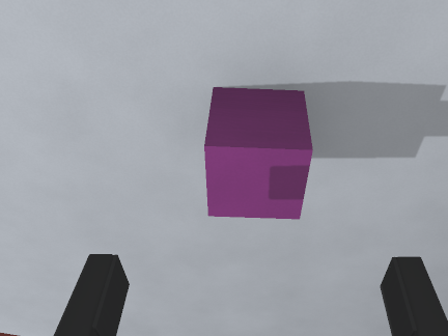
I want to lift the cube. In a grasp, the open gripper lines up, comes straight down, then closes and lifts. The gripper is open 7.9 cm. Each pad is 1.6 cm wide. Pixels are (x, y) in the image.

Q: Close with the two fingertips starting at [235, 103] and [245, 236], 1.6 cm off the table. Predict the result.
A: It's held firmly, and lifts cleanly.
